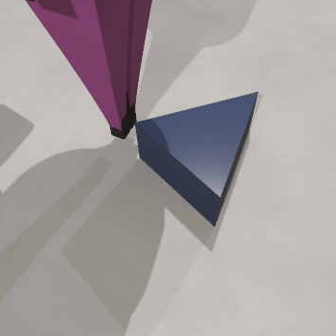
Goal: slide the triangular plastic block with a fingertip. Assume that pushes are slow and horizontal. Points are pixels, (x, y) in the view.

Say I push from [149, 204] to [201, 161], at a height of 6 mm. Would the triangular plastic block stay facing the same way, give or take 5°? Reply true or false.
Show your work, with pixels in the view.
In the view, it goes mostly right.
The center of mass is at [203, 151]. Projected to the push's height, it's at [202, 161].
The push's line passes through the center of mass.
Pushing right, through the center of mass, slides it with almost no turn.
Answer: true
